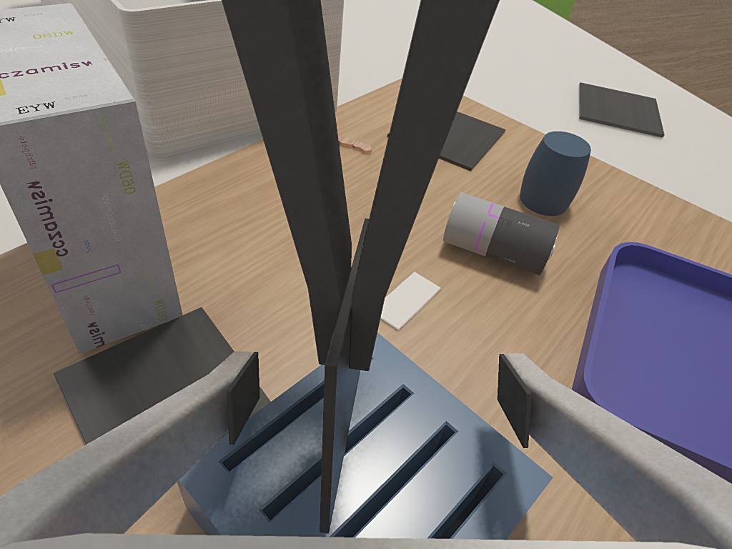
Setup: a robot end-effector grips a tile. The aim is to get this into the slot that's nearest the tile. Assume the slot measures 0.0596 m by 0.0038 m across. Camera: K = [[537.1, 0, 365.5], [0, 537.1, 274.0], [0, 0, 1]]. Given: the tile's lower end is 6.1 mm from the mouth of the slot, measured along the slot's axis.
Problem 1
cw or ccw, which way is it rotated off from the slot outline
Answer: ccw
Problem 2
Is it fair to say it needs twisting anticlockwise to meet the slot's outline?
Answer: No
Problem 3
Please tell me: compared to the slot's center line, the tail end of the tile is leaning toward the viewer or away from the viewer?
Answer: away
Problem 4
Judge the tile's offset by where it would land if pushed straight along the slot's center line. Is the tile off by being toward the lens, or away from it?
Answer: Toward the lens, 1 mm.
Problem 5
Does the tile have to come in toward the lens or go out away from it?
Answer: out
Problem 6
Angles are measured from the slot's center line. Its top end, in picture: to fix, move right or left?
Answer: right
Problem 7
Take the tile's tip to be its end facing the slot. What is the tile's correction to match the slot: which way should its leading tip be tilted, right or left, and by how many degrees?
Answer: Left, 2.8 degrees
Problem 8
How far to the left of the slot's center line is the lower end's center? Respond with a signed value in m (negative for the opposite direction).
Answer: 0.000
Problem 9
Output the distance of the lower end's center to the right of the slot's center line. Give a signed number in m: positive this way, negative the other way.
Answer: 0.000
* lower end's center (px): (343, 439)
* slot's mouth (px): (343, 445)
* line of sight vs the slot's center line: 27.2°
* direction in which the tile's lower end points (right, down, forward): [-0.07, 0.82, 0.57]
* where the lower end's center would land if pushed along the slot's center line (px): (341, 449)
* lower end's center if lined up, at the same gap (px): (345, 436)
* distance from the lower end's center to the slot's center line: 0.001 m
